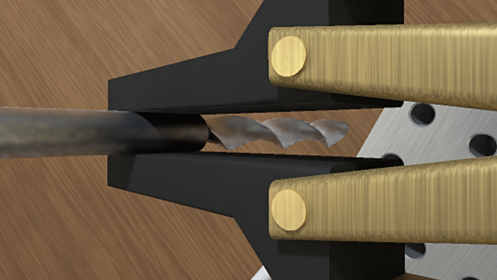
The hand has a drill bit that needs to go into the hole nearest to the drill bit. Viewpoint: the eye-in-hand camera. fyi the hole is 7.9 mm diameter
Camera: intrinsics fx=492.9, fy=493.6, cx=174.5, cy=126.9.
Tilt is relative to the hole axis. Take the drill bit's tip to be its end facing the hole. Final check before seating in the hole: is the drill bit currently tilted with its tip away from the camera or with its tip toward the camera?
It is tilted with its tip 4.2° toward the camera.
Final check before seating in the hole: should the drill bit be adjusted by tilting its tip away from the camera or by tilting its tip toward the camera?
It should be adjusted by tilting its tip 4.2° away from the camera.
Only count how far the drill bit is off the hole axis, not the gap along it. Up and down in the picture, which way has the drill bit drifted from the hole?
Down
